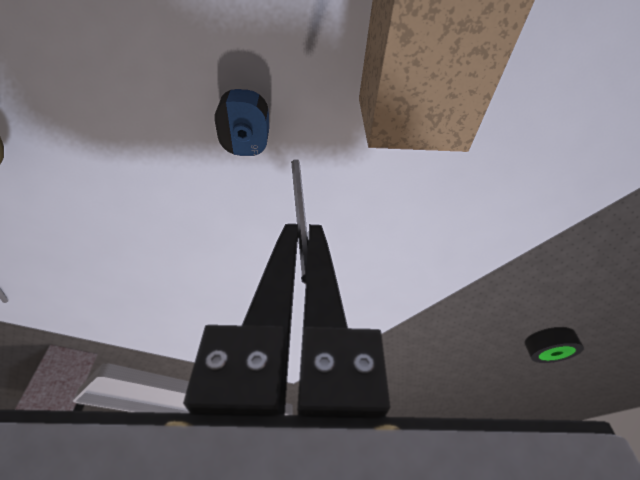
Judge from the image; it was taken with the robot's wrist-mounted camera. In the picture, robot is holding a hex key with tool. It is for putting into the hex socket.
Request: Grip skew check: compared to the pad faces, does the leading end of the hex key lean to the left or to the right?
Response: left

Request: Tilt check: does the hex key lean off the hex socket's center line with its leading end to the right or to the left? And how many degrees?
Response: left, 10 degrees

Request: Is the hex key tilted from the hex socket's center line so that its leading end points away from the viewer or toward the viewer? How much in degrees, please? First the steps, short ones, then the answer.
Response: Leading end at (295, 161)
30 mm back along its center line: (302, 236)
If it were straight, that would be at (292, 219)
The difference has a component of 19.2 px away from the viewer
At about 2.17 px/mm, that's 19.2 / 2.17 = 8.8 mm
Its rear end leans asin(8.8 / 30) = 17° that way, so its leading end points toward the viewer
Answer: toward, 17 degrees

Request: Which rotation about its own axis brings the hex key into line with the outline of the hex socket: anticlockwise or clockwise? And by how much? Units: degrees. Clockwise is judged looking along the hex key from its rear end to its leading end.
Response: Hard to tell from this view: somewhere between 38 degrees clockwise and 7 degrees clockwise. I'd look again from closer, or from another side.
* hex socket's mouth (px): (242, 134)
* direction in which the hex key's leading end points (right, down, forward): [-0.12, -0.91, 0.39]
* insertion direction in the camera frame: [-0.02, -0.74, 0.68]
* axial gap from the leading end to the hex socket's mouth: 10.8 mm
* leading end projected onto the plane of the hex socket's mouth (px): (296, 144)
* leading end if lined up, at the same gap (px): (237, 150)
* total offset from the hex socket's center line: 20.8 mm
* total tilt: 20 degrees
